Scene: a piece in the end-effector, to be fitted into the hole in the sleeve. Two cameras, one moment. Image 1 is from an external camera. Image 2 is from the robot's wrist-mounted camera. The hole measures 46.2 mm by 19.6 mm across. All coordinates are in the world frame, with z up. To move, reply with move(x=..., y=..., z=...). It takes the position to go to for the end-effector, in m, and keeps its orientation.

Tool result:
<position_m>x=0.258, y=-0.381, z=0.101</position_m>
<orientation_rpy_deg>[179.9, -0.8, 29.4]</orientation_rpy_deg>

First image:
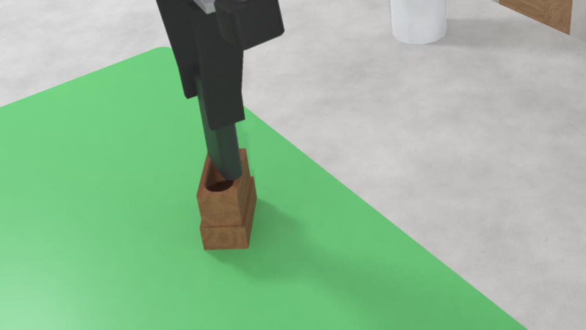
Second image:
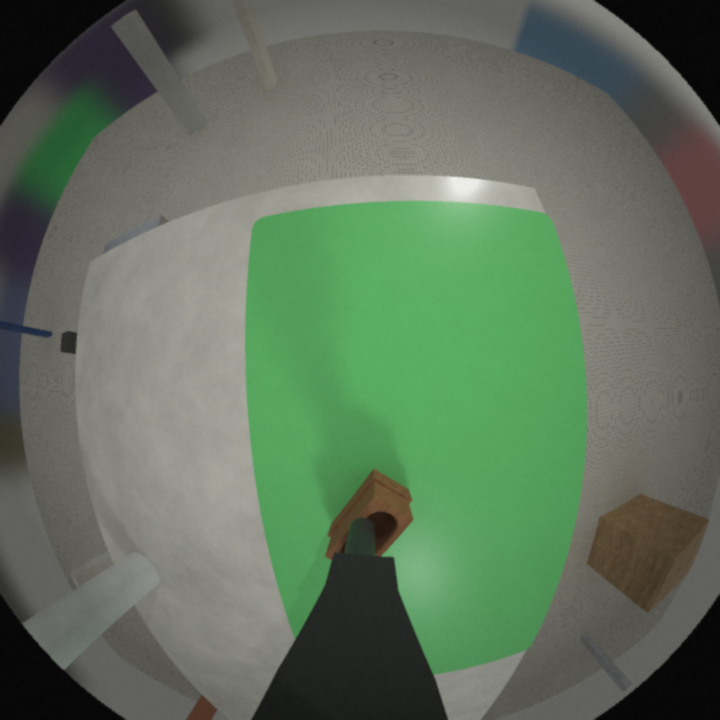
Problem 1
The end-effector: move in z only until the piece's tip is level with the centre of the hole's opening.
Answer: move(x=0.258, y=-0.381, z=0.097)
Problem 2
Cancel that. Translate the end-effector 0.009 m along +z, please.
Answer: move(x=0.258, y=-0.381, z=0.110)
